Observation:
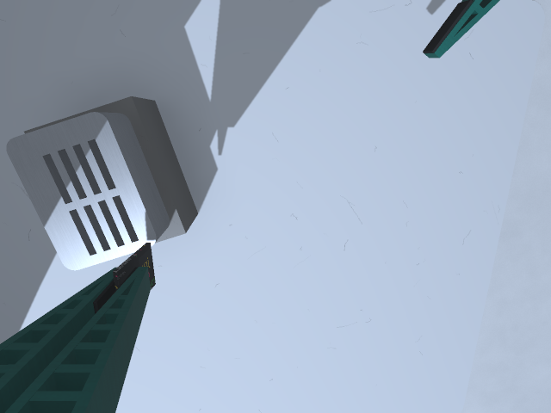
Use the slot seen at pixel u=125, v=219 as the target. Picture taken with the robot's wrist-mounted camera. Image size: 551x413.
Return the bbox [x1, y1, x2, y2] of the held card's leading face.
[146, 242, 155, 284]

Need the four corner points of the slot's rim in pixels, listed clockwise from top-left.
(112, 197), (119, 195), (139, 240), (131, 242)

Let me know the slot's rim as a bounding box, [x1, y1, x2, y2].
[112, 195, 139, 242]

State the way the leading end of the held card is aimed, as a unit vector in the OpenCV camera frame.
[0.12, -0.29, 0.95]

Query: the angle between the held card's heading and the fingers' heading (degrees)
6.3°

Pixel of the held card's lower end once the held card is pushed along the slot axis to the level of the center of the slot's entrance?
(154, 258)

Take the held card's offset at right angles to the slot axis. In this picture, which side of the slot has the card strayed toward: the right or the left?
It has strayed toward the right.

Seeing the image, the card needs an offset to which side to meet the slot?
The left

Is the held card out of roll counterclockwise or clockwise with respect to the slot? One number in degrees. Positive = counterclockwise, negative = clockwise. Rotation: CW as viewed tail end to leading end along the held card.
-16.7

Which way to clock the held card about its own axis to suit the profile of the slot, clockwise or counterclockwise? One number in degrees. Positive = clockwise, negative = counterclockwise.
-16.7

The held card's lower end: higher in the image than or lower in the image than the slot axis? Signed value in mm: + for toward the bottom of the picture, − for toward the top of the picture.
22

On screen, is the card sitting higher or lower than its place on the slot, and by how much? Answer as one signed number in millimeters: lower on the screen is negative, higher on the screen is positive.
-22 mm

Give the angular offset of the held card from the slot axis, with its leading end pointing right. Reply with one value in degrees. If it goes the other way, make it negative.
9.3

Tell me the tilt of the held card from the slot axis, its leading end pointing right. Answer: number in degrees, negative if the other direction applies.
9.3

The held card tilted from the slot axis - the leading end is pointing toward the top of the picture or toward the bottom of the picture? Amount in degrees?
Up, 3.4°

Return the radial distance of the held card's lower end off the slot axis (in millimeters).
26 mm
